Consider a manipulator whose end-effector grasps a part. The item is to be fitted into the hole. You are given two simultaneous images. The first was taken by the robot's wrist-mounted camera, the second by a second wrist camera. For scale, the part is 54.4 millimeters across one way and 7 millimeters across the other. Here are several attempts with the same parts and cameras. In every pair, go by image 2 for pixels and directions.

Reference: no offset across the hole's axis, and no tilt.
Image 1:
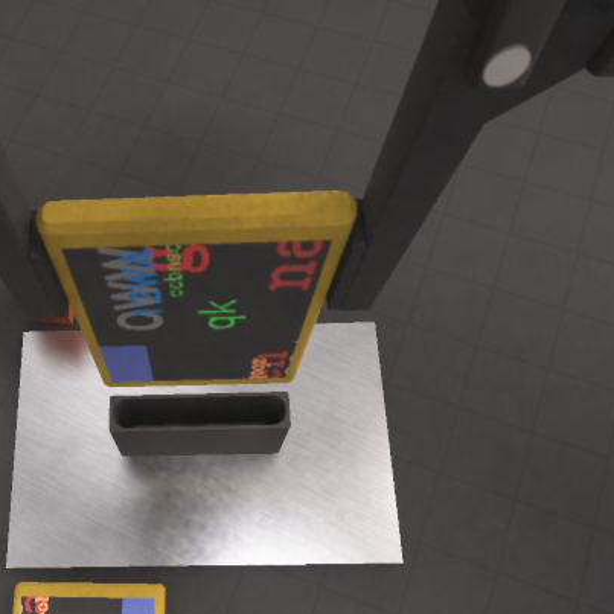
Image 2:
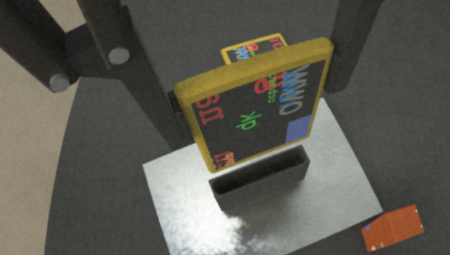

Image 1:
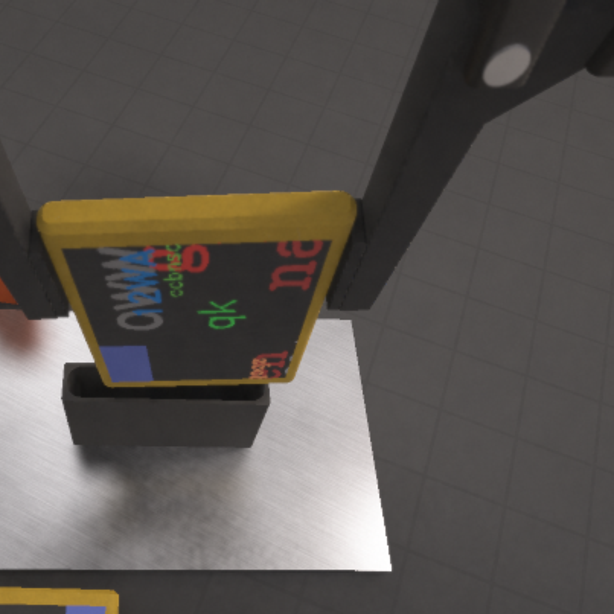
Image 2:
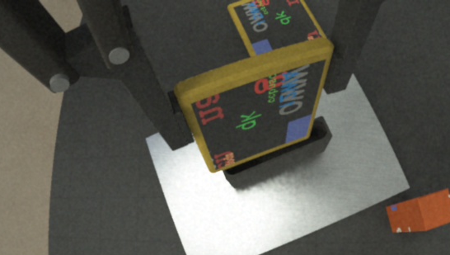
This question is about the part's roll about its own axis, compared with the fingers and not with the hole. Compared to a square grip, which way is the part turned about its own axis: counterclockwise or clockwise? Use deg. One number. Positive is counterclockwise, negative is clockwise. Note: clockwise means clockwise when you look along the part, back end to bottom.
0
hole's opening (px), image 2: [275, 146]
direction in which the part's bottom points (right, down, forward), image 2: [0.04, 0.27, 0.96]

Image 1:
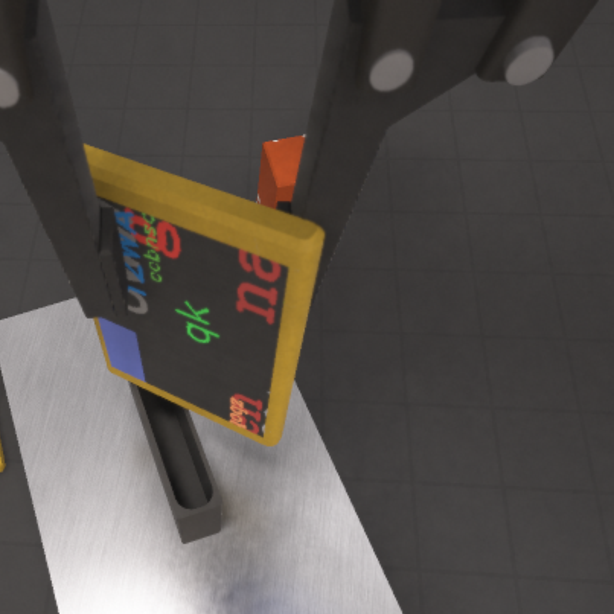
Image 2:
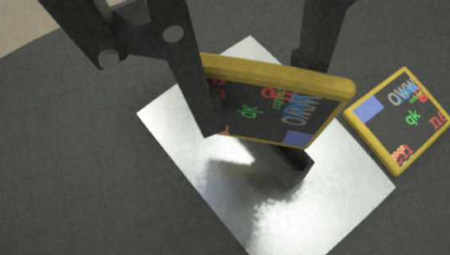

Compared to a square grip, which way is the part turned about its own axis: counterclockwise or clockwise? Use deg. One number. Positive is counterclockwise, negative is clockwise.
-31
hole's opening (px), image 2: [267, 126]
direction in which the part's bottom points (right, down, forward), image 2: [-0.05, 0.11, 0.99]

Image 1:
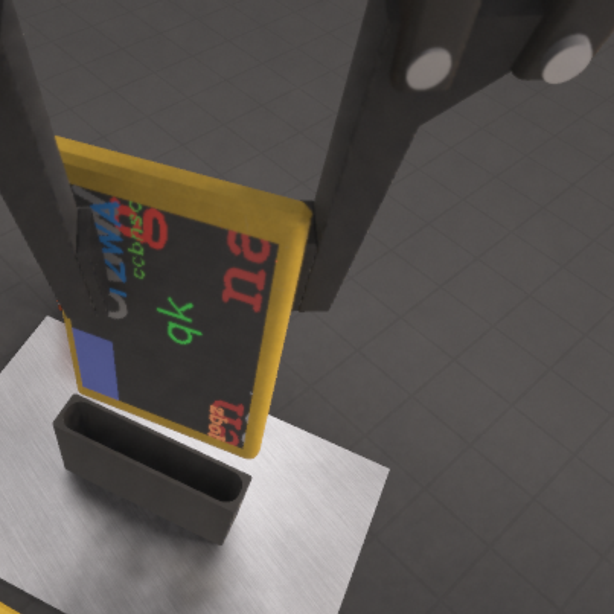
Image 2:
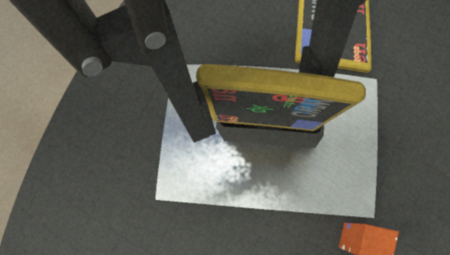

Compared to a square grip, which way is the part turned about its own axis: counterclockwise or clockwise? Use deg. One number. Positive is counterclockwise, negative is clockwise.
-26
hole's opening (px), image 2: [270, 121]
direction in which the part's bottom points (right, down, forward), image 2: [-0.04, -0.06, 1.00]
